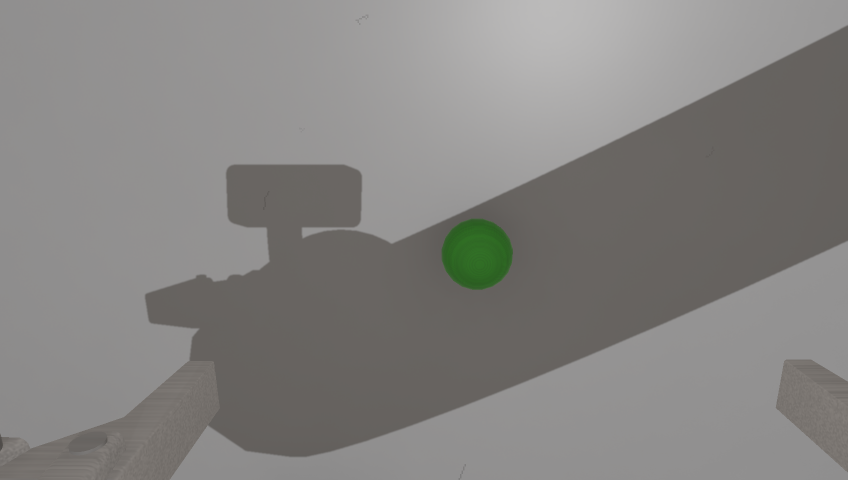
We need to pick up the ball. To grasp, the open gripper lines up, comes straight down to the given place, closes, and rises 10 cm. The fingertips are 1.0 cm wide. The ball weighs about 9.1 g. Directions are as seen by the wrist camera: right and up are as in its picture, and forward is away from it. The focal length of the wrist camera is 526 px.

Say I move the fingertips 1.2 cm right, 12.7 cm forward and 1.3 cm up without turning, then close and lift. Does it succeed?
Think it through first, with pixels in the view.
Open fingertips: (358, 274) and (608, 273)
Their height above the table: 1.7 cm
Way in: clear.
The fingers overlap it by 1.3 cm from their tips.
Width at the pads: 2.8 cm
Once gripped, the pads press on it about 20° from head-on.
Weight: about 9.1 g
Center of mass: (476, 254), 0.8 cm horizontally from the middle of where it's gripped
The pads can hold that.
Answer: Yes

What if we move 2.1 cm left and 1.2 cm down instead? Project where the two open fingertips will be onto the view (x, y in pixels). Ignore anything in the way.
(111, 448) and (671, 449)

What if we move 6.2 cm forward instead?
(294, 329) and (644, 328)
